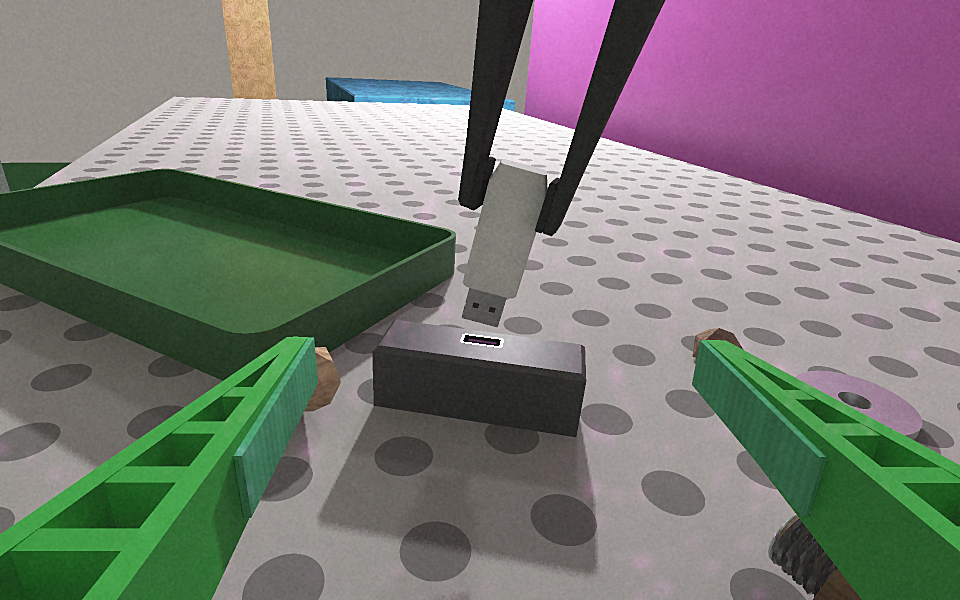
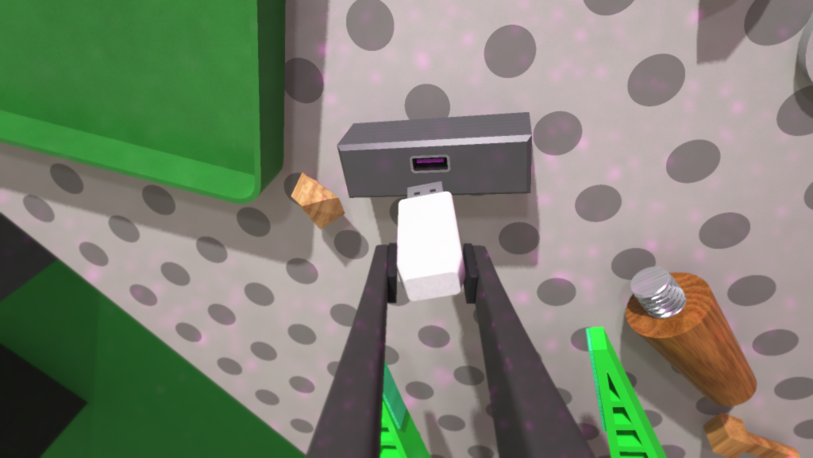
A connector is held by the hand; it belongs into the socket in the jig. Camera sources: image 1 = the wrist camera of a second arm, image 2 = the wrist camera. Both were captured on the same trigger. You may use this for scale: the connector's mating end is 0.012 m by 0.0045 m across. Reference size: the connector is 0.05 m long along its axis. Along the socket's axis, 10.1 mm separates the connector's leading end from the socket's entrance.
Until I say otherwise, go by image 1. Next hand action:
Tilt the connector's rear end 11° to the left, pivoting on its tip. Turn it 4° clockwise, as seen from its rear end. Shift the connector 1 mm to the right and 5 mm further from the camera. Then push it straight in.
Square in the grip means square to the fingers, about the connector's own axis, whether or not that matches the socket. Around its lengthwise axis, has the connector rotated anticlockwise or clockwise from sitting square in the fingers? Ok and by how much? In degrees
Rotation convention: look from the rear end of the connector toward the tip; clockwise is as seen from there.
13° anticlockwise
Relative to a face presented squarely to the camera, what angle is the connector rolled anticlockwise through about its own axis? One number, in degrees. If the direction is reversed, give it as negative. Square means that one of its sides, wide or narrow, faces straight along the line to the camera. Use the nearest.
+3
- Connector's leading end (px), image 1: x=480, y=319
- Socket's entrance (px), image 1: x=482, y=340
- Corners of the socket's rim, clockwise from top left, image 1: x=465, y=334, x=501, y=339, x=499, y=346, x=462, y=341
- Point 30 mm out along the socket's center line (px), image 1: x=488, y=256
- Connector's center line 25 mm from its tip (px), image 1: x=500, y=249
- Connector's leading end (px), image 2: x=425, y=189
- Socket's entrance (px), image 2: x=430, y=164
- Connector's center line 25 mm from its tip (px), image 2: x=428, y=230
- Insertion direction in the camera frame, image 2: [0.18, -0.56, 0.81]
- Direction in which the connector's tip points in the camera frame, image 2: [0.00, -0.54, 0.84]
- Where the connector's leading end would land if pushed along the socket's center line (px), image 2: x=429, y=176
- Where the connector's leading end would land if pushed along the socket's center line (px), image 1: x=478, y=347
